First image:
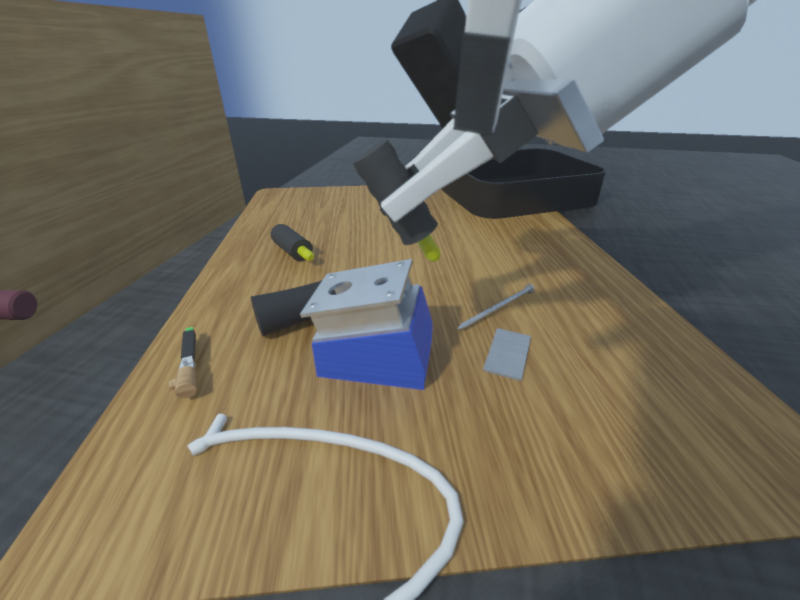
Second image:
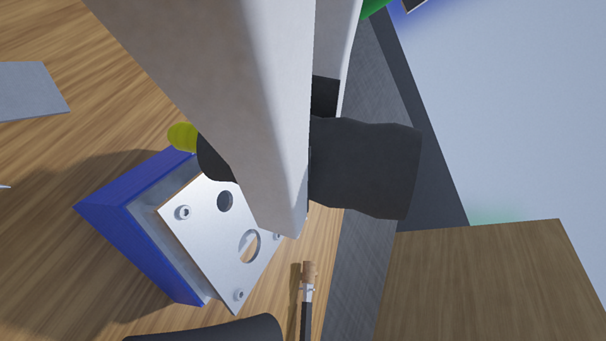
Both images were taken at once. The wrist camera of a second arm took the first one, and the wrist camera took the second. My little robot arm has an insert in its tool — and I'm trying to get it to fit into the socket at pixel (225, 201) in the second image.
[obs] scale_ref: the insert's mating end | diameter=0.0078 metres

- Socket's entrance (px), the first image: (381, 281)
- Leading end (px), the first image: (435, 258)
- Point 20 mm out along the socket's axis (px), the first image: (369, 246)
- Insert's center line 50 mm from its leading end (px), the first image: (382, 172)
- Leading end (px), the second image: (174, 134)
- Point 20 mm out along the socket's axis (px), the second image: (270, 204)
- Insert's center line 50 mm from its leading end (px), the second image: (358, 166)
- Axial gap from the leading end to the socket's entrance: 4 mm
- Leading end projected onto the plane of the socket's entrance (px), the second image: (165, 135)
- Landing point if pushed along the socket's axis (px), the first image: (437, 265)

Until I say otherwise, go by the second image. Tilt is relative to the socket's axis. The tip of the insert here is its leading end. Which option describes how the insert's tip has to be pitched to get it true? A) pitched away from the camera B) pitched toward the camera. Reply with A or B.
A

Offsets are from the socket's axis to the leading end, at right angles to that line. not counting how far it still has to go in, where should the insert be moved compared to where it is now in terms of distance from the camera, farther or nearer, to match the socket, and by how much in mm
farther, 22 mm

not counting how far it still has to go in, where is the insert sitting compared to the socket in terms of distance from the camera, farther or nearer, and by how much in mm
nearer, 22 mm

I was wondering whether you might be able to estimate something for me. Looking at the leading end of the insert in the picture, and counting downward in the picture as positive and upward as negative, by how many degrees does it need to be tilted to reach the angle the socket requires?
+11°

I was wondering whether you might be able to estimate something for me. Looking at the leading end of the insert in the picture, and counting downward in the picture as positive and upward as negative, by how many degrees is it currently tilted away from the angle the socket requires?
-11°
